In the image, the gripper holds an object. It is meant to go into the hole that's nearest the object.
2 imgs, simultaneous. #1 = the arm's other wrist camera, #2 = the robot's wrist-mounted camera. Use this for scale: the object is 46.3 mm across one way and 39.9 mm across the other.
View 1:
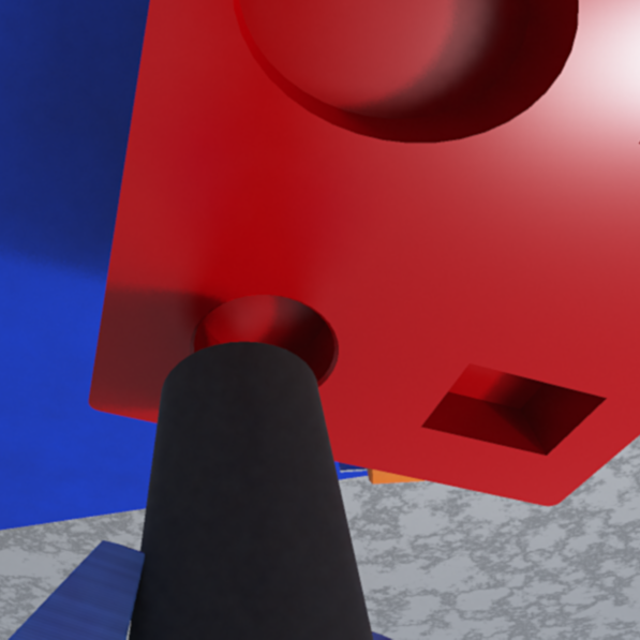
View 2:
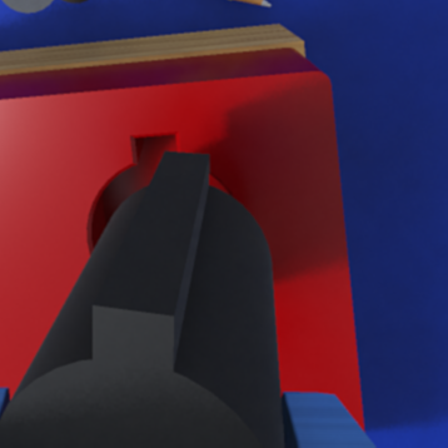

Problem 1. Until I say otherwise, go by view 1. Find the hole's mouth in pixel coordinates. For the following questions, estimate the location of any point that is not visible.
[263, 353]

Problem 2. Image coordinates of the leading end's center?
[240, 398]

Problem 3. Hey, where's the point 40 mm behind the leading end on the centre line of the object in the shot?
[248, 576]

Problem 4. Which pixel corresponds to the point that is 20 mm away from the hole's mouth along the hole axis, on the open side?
[262, 411]

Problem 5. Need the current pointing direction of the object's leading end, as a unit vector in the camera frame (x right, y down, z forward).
[-0.06, -0.56, 0.83]

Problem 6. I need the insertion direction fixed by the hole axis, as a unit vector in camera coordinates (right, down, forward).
[0.03, -0.53, 0.85]

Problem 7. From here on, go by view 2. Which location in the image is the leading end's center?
[184, 263]

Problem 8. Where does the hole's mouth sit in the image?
[165, 236]

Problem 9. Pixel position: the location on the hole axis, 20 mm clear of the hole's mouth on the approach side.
[160, 279]

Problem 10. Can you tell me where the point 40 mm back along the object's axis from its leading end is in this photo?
[154, 399]

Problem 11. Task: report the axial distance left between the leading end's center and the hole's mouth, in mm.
16 mm

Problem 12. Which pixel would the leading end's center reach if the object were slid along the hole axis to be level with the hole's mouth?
[186, 229]

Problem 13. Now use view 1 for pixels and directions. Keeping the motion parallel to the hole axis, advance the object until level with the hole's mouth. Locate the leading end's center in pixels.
[243, 352]

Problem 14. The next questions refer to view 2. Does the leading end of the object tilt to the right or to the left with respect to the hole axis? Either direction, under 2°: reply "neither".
right

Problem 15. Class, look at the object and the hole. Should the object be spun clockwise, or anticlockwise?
anticlockwise

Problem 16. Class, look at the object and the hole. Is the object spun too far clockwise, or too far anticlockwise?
clockwise

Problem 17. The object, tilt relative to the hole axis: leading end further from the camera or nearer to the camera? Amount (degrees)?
nearer, 1°

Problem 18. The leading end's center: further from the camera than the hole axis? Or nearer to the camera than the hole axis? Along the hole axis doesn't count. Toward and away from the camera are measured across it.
nearer

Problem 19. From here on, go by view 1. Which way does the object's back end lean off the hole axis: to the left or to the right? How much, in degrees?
right, 5°
